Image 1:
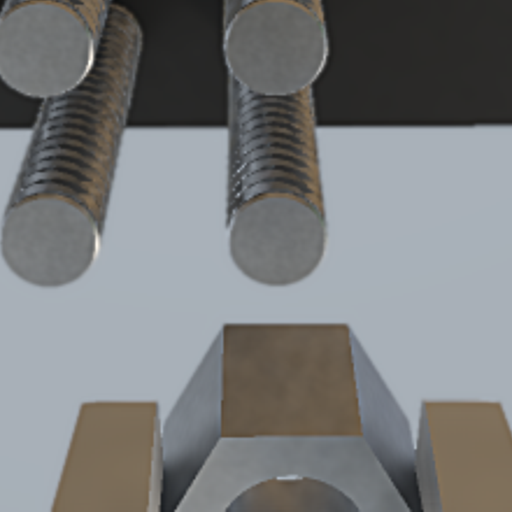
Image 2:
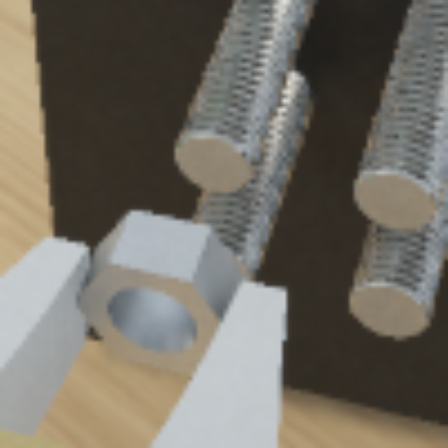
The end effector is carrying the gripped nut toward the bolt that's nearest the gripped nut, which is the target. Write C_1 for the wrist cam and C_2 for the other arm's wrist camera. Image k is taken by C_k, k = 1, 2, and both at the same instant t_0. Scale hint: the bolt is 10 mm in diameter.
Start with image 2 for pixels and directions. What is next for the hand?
It's lined up and straight, so push it straight on.
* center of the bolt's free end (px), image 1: (277, 242)
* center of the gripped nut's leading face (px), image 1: (286, 417)
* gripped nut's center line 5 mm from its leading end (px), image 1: (289, 489)
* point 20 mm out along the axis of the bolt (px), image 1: (287, 467)
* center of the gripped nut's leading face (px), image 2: (173, 264)
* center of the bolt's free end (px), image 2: (212, 164)
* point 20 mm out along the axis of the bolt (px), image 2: (165, 287)
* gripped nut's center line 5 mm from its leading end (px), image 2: (161, 297)
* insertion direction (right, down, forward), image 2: [0.37, -0.59, 0.72]
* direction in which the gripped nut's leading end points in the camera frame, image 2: [0.38, -0.59, 0.72]
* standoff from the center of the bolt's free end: 16.5 mm
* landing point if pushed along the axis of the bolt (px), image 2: (212, 164)
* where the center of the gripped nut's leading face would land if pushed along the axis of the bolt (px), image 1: (277, 242)
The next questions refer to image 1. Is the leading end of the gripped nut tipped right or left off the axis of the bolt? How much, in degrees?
0°
